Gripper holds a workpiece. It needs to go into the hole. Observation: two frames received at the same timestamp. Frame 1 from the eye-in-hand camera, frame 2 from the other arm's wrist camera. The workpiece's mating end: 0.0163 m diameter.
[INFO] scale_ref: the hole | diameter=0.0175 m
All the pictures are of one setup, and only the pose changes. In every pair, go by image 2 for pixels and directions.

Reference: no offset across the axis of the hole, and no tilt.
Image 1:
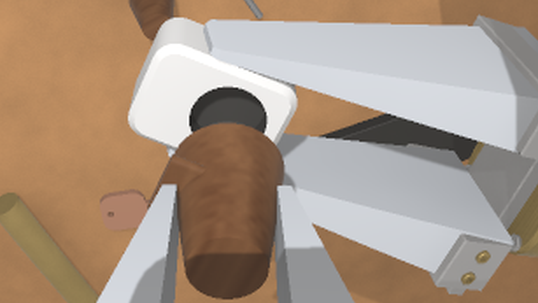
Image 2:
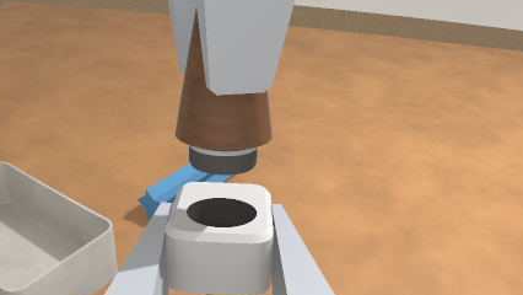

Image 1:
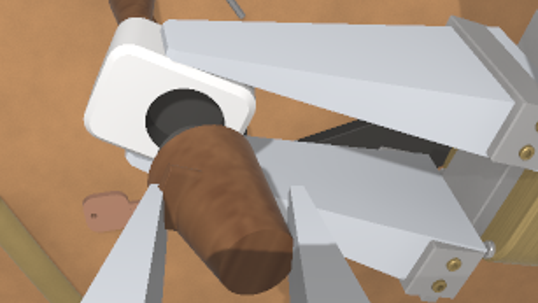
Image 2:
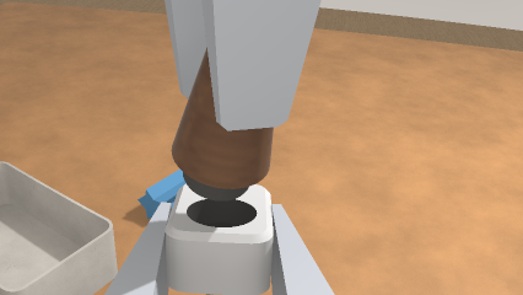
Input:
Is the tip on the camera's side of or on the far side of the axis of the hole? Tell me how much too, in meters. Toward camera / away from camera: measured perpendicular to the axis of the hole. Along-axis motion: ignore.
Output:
Camera's side, 0.0025 m

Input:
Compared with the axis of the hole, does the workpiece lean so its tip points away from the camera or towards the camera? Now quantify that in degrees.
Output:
Away, 19 deg
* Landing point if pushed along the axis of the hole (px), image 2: (215, 216)
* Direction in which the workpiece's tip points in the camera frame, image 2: [-0.20, 0.86, 0.47]
